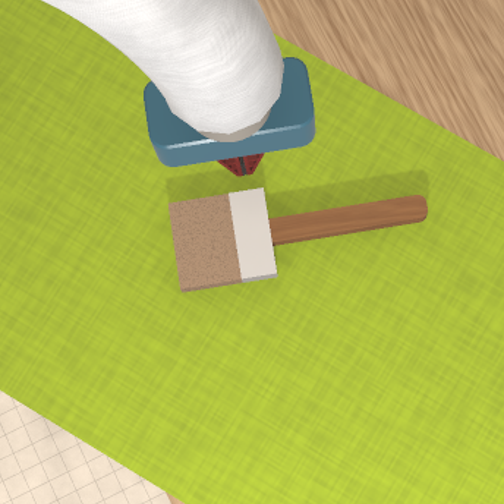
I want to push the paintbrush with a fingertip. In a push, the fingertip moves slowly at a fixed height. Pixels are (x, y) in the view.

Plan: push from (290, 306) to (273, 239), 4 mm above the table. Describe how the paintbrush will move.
It slides along with almost no turn.
